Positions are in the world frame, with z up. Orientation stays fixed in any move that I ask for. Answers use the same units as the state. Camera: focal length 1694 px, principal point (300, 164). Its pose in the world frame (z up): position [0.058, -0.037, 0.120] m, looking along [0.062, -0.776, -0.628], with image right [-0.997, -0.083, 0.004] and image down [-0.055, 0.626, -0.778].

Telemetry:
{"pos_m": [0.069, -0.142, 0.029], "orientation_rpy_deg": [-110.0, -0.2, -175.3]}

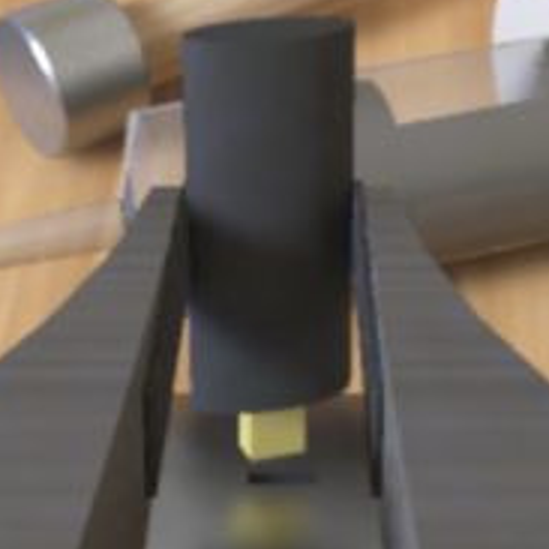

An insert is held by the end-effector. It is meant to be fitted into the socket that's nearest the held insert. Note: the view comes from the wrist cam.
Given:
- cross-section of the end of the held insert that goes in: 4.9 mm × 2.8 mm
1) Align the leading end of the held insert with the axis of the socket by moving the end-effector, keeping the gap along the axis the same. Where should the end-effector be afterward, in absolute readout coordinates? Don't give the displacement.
[0.068, -0.141, 0.030]

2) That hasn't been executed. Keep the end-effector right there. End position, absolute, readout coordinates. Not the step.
[0.069, -0.142, 0.029]
